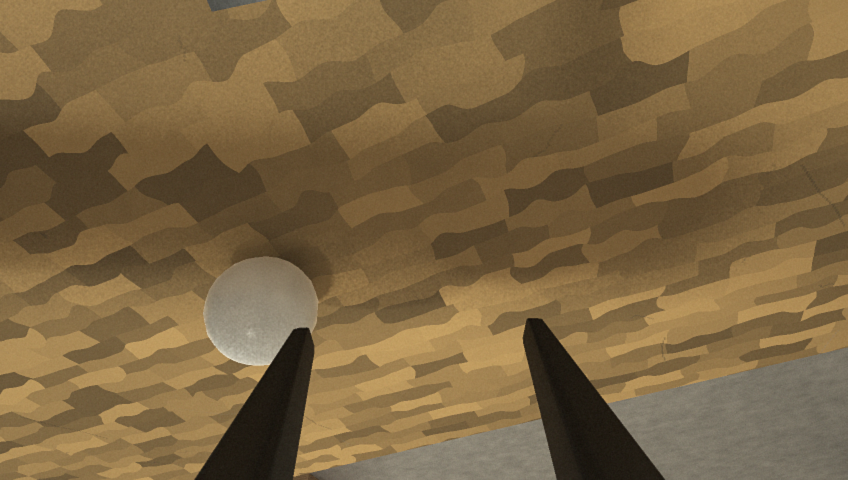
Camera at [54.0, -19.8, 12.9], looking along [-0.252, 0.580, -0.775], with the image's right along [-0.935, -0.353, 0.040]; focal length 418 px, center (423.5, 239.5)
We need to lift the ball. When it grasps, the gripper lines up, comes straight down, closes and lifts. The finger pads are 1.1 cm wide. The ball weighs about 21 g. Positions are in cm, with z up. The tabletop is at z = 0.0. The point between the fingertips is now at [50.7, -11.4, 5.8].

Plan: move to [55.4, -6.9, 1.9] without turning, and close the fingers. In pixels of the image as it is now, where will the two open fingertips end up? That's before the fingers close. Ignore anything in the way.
[178, 300] and [332, 294]

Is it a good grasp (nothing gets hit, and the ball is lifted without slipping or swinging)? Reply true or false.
true

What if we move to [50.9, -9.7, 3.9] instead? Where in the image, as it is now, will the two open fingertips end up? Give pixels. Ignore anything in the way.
[305, 323] and [481, 316]

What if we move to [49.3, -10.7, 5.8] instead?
[355, 361] and [554, 353]

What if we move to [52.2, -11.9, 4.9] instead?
[263, 289] and [476, 281]

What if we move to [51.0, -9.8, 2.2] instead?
[312, 283] and [473, 276]

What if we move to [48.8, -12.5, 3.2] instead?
[395, 260] and [577, 253]

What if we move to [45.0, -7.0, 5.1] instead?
[446, 423] and [597, 416]
